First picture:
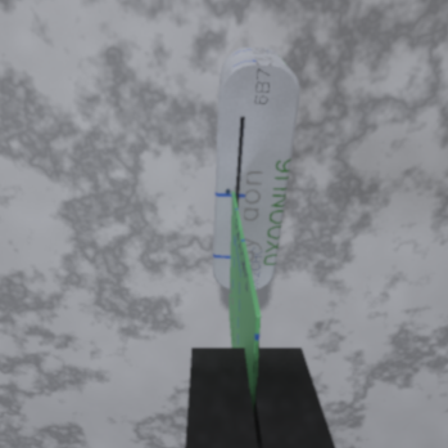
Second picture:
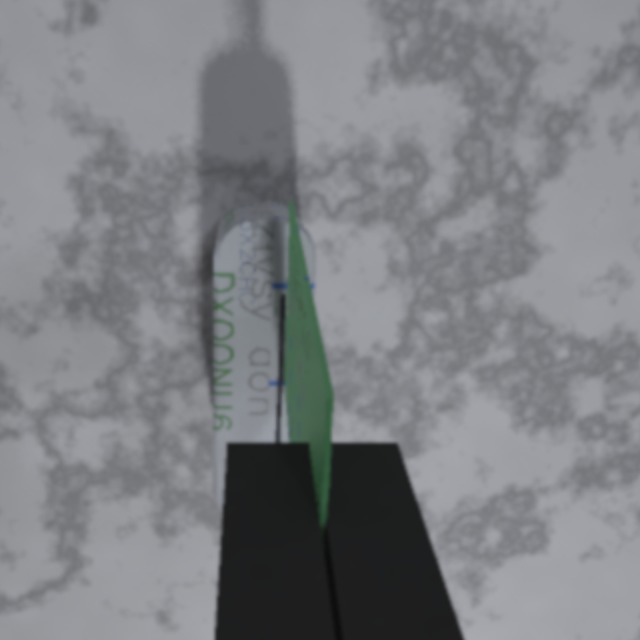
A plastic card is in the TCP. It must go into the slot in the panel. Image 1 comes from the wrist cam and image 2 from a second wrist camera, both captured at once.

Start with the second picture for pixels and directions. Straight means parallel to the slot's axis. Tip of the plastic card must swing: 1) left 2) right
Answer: 1
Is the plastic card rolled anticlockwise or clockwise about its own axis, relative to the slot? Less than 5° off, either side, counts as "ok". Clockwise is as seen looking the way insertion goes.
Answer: ok
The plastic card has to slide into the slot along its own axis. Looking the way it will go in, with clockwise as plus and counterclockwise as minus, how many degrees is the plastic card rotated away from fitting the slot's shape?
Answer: -1.6°
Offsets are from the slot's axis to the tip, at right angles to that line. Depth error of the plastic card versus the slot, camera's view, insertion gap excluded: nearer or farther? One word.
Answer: nearer
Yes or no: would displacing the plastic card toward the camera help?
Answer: No
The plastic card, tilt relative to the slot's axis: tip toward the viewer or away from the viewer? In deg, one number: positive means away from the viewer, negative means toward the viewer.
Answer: -8.2
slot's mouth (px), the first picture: (237, 191)
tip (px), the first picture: (231, 257)
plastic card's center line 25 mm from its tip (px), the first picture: (235, 286)
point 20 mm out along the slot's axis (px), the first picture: (238, 216)
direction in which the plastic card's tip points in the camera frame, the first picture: [0.00, -0.43, 0.90]
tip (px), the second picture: (288, 303)
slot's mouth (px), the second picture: (279, 388)
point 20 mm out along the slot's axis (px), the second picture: (285, 420)
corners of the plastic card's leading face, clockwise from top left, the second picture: (289, 206), (292, 206), (287, 387), (284, 387)
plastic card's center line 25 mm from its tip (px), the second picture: (294, 349)
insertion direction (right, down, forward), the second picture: [-0.04, -0.29, 0.96]
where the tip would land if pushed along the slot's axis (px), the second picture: (286, 298)
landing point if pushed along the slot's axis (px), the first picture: (231, 250)
